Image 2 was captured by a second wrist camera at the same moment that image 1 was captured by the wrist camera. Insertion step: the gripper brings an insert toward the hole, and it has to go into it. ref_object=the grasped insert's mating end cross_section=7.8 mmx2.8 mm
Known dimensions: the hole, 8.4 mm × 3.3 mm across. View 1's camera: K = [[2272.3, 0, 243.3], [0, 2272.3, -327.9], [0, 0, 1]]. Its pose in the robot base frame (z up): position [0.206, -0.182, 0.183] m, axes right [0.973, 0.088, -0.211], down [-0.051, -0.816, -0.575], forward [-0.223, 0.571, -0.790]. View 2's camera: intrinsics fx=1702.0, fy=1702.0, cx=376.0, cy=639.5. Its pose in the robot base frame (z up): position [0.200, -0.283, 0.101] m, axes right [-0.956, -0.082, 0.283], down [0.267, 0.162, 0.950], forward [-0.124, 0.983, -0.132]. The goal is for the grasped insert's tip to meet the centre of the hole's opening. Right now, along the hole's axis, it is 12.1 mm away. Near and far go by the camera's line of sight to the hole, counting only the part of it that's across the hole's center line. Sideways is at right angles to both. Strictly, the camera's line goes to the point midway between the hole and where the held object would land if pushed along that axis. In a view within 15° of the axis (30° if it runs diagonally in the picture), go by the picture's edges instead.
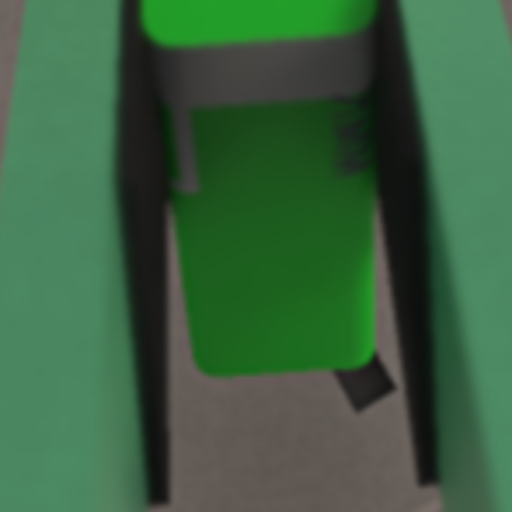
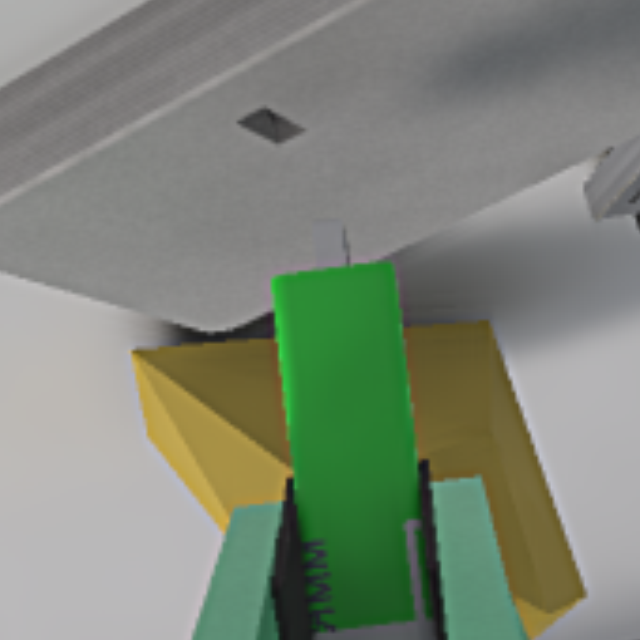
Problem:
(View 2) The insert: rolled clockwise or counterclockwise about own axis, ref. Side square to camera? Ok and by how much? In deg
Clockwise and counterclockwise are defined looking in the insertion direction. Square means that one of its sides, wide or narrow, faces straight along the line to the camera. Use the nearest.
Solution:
counterclockwise, 3 degrees
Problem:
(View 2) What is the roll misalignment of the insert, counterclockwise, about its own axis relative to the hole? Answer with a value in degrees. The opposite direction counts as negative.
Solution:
-23
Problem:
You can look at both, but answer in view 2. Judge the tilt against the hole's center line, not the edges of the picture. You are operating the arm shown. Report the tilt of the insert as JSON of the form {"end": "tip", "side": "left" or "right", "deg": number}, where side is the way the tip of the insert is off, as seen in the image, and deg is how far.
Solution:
{"end": "tip", "side": "right", "deg": 10}
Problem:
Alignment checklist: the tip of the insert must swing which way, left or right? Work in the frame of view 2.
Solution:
left
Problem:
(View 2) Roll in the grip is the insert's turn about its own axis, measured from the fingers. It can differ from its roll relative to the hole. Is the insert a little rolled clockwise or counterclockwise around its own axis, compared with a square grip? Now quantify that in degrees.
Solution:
0 degrees
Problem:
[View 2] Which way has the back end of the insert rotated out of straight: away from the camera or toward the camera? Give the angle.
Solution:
Away from the camera, 4°
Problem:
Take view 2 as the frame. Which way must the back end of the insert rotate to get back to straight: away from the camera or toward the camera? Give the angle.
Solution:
Toward the camera, 4°
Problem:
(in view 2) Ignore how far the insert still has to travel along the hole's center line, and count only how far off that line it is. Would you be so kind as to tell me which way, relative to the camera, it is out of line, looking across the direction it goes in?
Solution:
Toward the camera
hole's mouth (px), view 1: [347, 349]
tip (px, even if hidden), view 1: [280, 306]
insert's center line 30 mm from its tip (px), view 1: [263, 64]
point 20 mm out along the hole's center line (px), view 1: [291, 240]
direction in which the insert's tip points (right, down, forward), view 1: [0.04, 0.65, 0.76]
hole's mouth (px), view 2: [271, 126]
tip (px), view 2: [329, 231]
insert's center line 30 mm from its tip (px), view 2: [366, 546]
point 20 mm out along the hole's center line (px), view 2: [330, 319]
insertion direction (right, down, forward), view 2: [-0.28, -0.95, 0.13]
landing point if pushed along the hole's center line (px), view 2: [294, 114]
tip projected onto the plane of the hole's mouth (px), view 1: [315, 368]
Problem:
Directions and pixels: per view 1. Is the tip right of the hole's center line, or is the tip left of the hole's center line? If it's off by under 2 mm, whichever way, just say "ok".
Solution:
left
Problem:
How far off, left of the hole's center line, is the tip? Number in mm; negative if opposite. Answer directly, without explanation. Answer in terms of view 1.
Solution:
2.6
